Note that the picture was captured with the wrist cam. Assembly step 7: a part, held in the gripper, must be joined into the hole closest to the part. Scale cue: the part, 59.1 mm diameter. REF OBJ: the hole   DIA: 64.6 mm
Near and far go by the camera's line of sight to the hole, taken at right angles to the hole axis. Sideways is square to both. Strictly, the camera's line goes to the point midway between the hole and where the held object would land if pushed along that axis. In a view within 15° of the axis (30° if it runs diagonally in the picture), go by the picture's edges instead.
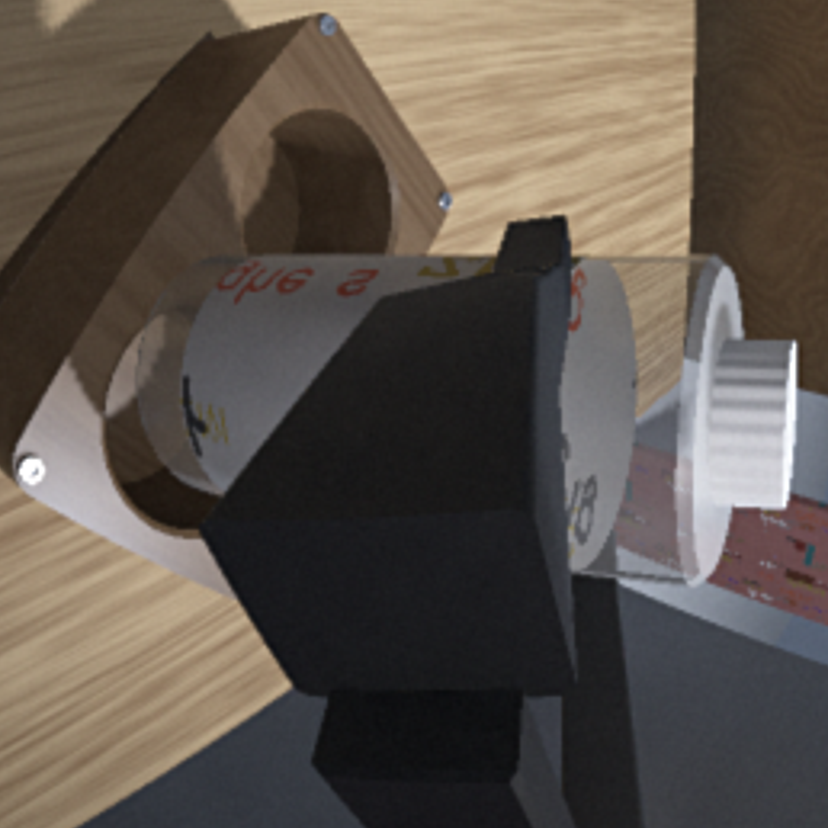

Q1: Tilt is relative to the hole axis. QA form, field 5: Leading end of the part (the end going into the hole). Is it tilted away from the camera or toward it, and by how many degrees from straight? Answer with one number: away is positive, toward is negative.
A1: -6°
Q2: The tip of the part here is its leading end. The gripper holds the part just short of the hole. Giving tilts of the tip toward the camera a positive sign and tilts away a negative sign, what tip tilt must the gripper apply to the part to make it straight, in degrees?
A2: -6°
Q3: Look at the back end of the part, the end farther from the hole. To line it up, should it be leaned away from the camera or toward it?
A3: Toward it
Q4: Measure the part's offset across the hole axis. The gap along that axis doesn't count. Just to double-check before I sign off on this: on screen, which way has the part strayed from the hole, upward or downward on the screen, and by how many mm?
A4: Upward, 12.5 mm
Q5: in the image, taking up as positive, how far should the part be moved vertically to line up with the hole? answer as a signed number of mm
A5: -12.5 mm
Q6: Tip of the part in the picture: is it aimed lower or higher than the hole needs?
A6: lower
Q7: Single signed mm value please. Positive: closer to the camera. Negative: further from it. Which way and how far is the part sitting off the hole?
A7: 10.6
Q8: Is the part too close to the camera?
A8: Yes.
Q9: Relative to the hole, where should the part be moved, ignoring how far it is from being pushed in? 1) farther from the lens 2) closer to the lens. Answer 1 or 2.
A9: 1
